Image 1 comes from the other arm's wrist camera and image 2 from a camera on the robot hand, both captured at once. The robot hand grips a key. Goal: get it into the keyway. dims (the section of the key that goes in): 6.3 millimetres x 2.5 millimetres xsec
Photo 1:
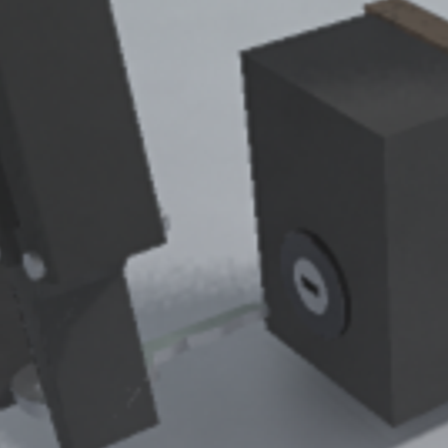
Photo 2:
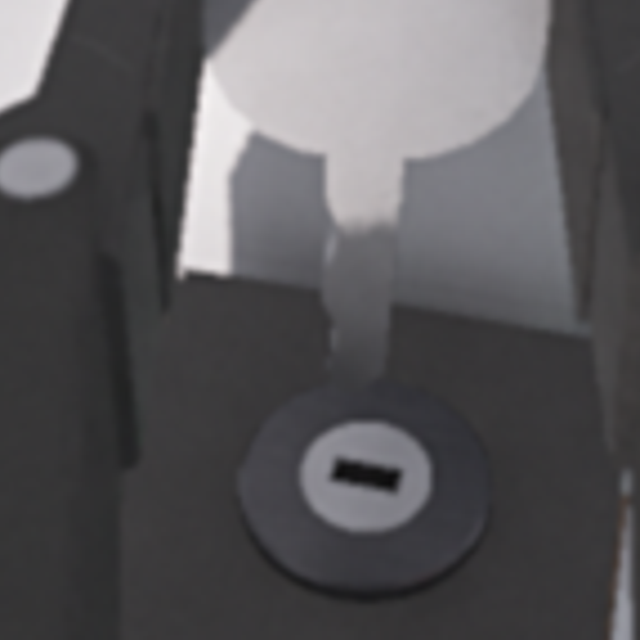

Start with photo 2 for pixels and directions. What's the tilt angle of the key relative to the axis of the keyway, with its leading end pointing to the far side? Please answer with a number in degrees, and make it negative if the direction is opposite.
-0.3
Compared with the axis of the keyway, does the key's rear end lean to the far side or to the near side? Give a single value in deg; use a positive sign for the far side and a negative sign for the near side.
0.3
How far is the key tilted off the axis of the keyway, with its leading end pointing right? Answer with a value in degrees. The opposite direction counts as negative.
-2.2
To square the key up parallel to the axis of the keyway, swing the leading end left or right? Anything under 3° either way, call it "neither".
neither
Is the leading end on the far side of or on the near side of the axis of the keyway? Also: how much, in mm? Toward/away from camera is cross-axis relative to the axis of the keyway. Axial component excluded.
0 mm
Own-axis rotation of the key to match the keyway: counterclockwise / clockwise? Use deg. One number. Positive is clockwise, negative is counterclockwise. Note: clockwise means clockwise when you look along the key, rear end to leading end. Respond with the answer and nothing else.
12.1
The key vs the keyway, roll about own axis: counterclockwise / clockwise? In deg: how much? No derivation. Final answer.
counterclockwise, 12.1°
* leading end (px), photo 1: (266, 308)
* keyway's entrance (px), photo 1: (310, 286)
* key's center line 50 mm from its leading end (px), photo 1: (47, 393)
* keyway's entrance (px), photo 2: (366, 475)
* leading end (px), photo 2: (348, 382)
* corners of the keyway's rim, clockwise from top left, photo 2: (335, 456), (404, 469), (398, 495), (327, 481)
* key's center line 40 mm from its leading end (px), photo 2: (373, 30)
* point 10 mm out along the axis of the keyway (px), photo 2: (368, 402)
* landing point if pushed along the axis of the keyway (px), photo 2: (346, 474)
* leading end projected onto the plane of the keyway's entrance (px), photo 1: (315, 288)
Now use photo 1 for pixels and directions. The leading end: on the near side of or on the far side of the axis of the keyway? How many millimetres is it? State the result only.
near side, 2 mm
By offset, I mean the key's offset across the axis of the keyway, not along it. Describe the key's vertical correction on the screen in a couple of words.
Move it up
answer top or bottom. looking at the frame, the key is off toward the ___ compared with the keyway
bottom
